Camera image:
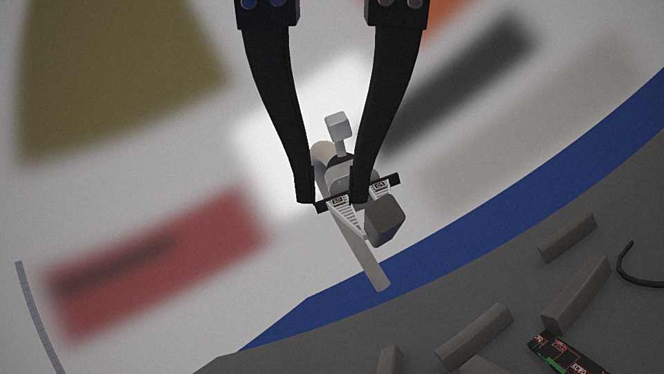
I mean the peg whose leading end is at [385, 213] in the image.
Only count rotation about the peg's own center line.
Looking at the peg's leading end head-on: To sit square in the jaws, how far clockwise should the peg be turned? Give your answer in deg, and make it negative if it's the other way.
10
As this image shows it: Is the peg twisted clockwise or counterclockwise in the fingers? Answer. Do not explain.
Counterclockwise
